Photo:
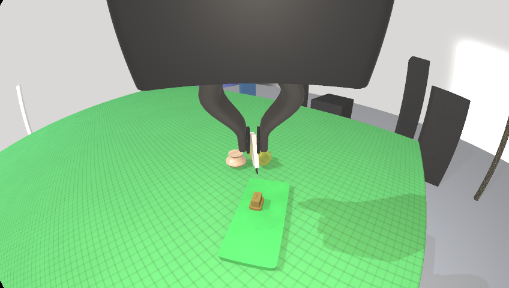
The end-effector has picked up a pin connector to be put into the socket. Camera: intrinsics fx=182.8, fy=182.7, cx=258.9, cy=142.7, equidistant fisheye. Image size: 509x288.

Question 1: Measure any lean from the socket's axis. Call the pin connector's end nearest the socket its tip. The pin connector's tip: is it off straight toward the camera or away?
Toward, by 9°.

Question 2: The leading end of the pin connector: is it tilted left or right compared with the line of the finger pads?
right

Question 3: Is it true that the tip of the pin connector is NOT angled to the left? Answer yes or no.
yes

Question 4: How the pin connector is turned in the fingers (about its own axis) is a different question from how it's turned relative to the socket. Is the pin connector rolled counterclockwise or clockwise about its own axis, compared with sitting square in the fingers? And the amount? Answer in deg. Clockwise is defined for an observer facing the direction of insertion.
Can't tell exactly from this view: probably between 31 degrees clockwise and 22 degrees counterclockwise. I'd look again from closer, or from another side.

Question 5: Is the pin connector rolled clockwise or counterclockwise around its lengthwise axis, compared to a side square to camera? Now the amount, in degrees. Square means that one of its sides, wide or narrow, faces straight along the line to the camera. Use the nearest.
Hard to tell from this view: probably between 8 degrees clockwise and 44 degrees counterclockwise. I'd look again from closer, or from another side.

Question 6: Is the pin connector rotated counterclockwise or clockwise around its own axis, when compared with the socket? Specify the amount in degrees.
Can't tell exactly from this view: probably between 5 degrees counterclockwise and 57 degrees counterclockwise. I'd look again from closer, or from another side.

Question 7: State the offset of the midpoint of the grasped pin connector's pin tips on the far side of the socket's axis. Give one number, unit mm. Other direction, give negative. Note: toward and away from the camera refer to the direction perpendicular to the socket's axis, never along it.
1.4
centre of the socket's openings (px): (256, 196)
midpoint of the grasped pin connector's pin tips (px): (256, 172)
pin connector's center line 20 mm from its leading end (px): (254, 150)
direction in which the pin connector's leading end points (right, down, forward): [0.09, 0.94, 0.32]
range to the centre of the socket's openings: 16.8 cm
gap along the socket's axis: 26.2 mm
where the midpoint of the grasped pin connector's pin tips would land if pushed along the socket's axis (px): (257, 195)
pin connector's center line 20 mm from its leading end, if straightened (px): (256, 151)
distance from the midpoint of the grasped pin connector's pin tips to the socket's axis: 1.4 mm
